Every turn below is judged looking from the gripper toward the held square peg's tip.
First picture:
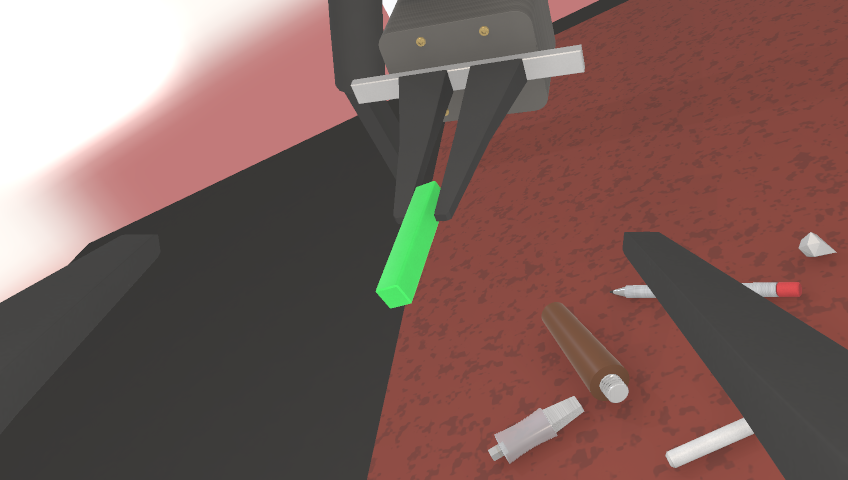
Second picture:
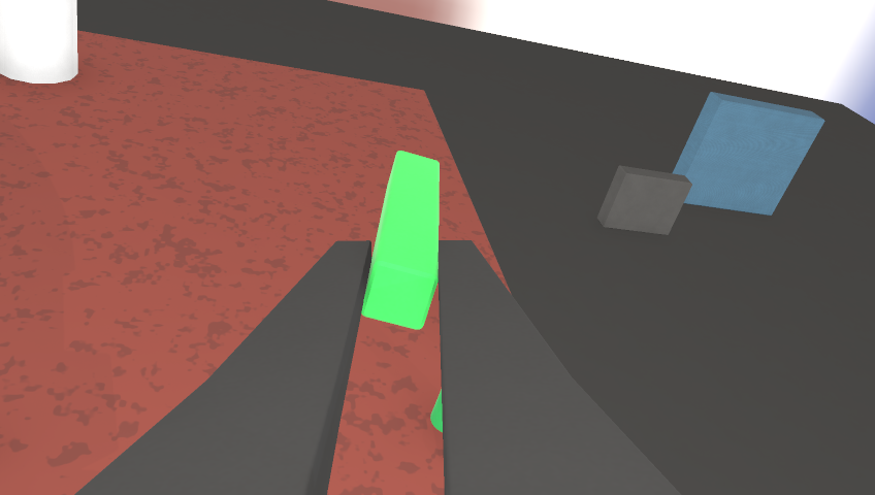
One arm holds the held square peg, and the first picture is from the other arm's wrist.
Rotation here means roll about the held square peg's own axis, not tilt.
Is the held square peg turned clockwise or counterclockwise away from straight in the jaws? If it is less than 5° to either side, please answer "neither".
Clockwise

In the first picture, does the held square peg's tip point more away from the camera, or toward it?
Toward
